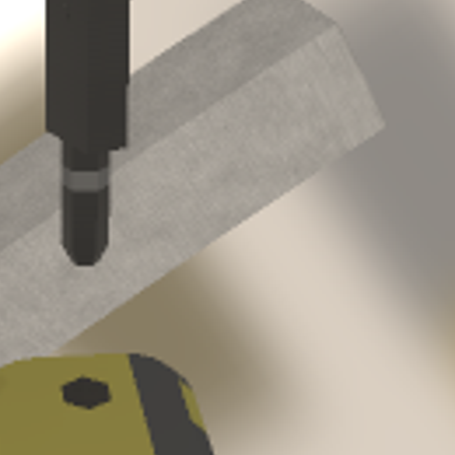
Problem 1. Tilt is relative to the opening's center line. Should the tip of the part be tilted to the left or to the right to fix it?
The tip should be tilted to the left.
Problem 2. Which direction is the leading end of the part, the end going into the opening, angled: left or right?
right
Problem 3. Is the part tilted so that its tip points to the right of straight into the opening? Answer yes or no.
yes
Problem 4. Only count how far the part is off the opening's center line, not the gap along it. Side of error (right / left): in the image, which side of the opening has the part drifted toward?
Left
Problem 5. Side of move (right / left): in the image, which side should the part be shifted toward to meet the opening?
Right
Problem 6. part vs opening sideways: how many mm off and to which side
0.6 mm, left
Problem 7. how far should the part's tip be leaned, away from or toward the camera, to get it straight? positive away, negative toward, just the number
+7°
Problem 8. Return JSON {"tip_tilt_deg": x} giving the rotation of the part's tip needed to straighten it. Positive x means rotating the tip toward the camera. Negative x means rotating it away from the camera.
{"tip_tilt_deg": -7}
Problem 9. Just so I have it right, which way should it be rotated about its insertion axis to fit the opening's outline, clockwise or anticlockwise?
Clockwise
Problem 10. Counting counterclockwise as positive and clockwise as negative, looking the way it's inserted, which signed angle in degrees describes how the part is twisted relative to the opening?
21°
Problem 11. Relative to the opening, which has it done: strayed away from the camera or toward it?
away
